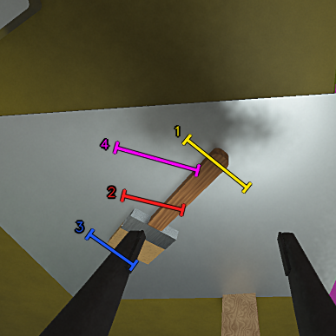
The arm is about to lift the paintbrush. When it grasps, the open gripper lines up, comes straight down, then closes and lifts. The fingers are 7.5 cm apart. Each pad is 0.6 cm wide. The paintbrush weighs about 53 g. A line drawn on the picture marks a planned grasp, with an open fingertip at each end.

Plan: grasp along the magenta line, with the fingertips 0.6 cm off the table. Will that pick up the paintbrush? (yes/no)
no
